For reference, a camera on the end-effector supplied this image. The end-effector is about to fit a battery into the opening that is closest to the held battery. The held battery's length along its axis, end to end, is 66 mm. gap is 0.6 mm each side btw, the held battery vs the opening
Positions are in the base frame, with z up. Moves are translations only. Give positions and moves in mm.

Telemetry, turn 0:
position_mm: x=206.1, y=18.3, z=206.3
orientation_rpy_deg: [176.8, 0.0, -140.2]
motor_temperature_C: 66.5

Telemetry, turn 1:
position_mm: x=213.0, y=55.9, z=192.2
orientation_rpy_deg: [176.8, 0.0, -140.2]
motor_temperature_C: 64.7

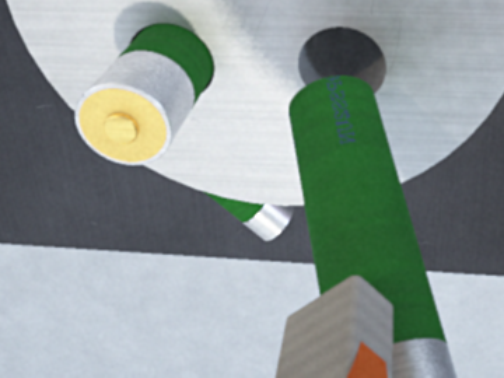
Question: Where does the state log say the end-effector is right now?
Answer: x=213.0, y=55.9, z=192.2
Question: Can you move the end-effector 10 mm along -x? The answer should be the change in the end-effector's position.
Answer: x=-10.0, y=0.0, z=0.0
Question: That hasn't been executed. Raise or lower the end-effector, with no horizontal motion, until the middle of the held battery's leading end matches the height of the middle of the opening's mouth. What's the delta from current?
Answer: x=0.0, y=0.0, z=-9.1
